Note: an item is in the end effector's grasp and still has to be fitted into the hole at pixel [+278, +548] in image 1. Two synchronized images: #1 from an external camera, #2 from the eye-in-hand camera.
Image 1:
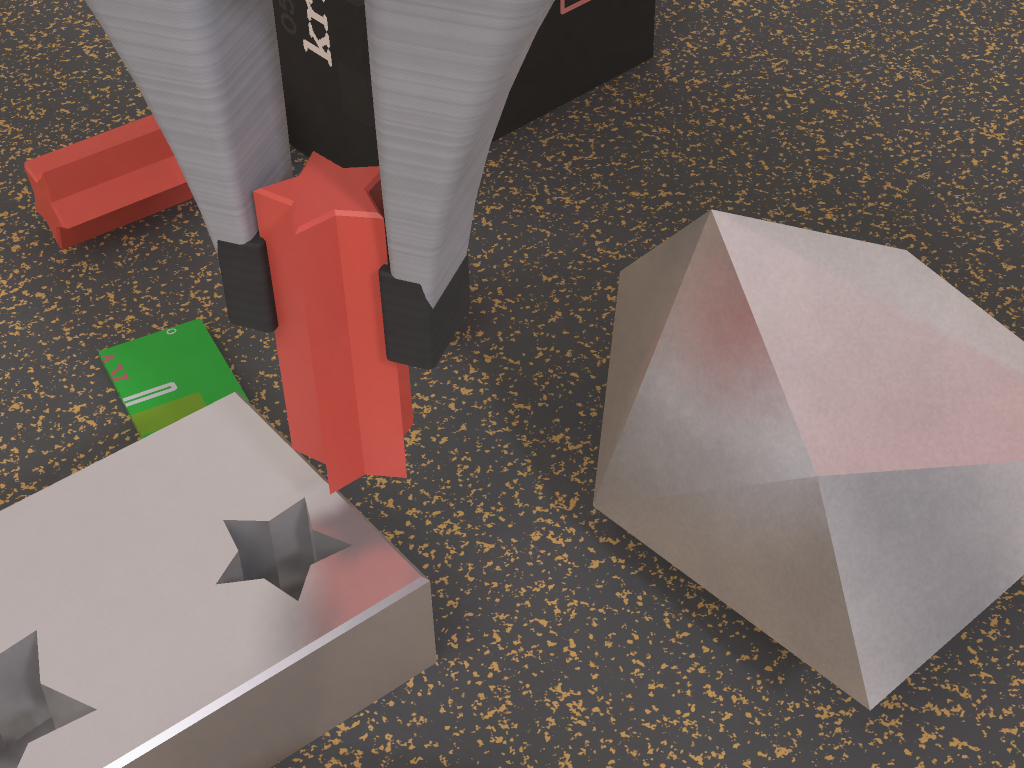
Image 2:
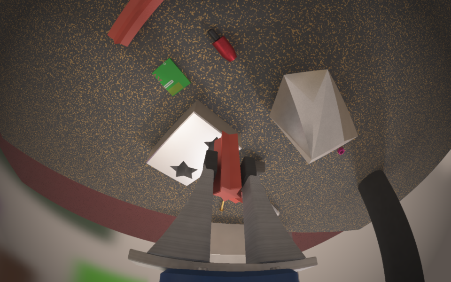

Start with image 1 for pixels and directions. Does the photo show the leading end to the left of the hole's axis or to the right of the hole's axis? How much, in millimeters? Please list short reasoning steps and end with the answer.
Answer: Leading end at (357, 452), hole at (278, 548)
Gap along the axis ≈ 9.0 mm
Pushed straight in, it lands at (361, 486)
Its miss has a component of 90.8 px to the right
Scale that way ≈ 5.51 px/mm
Offset = 90.8 / 5.51 = 16.5 mm
Answer: 16.5 mm right
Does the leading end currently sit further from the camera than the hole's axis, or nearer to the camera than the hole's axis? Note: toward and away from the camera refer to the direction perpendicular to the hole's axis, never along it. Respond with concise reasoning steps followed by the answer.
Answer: Image 1: leading end at (357, 452), hole at (278, 548)
Image 2: leading end at (227, 139), hole at (215, 146)
Let g be the gap along the axis, d the offset away from image 1's camera, and s the offset to the right in image 1
s ≈ 16.5 mm
In image 1 it looks 14.7 mm out along the axis: 0.68 g + 0.73 d - 0.03 s = 14.7
In image 2 it looks -6.9 mm out along the axis: 0.68 g - 0.68 d - 0.28 s = -6.9
Solving: g = 9.0 mm, d = 12.4 mm
Answer: further
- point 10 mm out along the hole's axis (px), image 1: (272, 510)
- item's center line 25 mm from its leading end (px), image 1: (345, 349)
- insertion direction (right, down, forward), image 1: [0.02, 0.74, 0.67]
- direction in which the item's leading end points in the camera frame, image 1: [0.02, 0.74, 0.67]
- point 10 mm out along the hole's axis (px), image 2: (215, 153)
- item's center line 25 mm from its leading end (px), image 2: (227, 159)
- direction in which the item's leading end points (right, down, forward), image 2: [0.00, -0.65, 0.76]
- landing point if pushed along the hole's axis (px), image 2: (227, 133)
